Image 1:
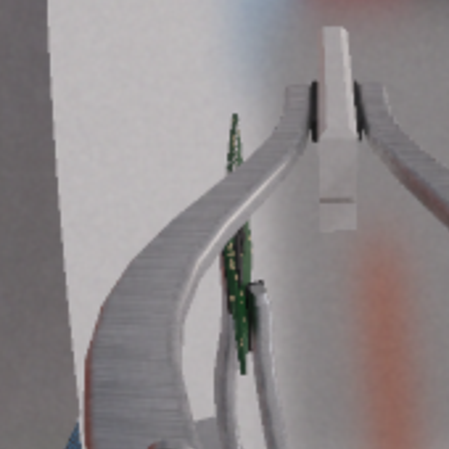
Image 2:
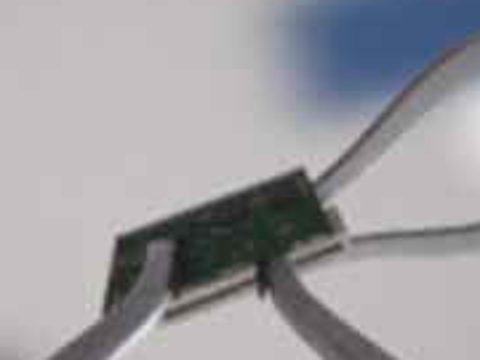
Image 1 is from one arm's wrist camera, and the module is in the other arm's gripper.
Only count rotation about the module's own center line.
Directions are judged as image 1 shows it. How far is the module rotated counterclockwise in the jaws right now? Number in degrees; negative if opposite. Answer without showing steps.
-21
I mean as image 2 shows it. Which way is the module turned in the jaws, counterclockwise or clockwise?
Counterclockwise
